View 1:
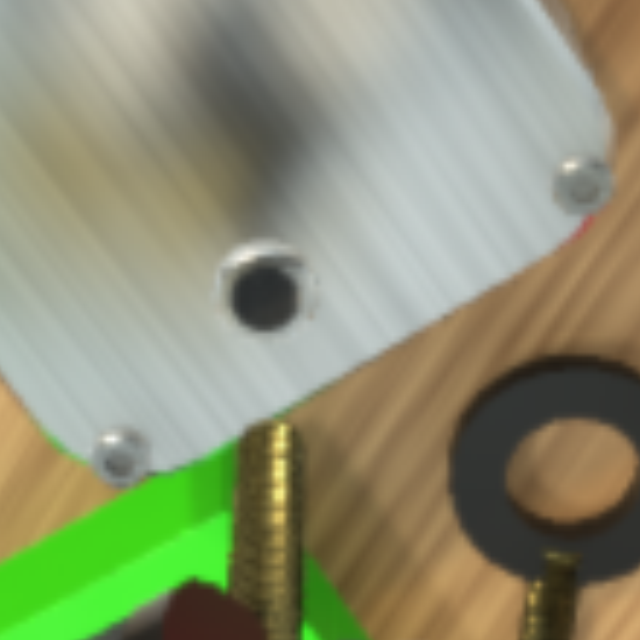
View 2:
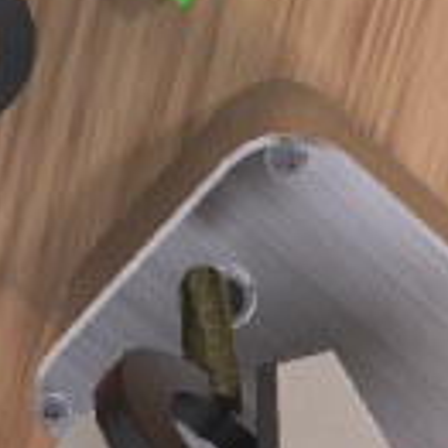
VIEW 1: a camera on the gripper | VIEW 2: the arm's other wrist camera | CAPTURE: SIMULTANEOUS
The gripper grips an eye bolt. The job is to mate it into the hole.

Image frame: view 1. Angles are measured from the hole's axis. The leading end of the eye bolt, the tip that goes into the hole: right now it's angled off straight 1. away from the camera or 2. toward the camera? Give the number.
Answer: 1

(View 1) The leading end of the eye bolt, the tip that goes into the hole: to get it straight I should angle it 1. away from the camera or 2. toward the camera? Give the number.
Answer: 2

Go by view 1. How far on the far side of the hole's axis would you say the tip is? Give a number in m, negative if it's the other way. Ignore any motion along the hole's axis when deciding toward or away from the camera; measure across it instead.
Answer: 0.007

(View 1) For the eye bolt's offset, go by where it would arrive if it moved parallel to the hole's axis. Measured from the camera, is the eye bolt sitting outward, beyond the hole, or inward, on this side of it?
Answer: Outward

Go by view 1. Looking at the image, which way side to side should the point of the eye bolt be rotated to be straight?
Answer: Left

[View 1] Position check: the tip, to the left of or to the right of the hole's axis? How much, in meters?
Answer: 0.000 m
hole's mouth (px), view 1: [265, 299]
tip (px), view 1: [271, 447]
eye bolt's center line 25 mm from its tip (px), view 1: [263, 625]
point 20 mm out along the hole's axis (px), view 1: [269, 420]
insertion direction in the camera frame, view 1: [0.00, -0.27, 0.96]
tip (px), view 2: [203, 285]
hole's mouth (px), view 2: [221, 299]
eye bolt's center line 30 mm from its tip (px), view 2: [212, 399]
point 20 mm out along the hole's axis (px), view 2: [220, 361]
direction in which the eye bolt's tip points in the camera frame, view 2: [-0.10, -0.42, 0.90]
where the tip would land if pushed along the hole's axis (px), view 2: [205, 251]
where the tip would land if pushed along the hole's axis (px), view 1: [269, 372]
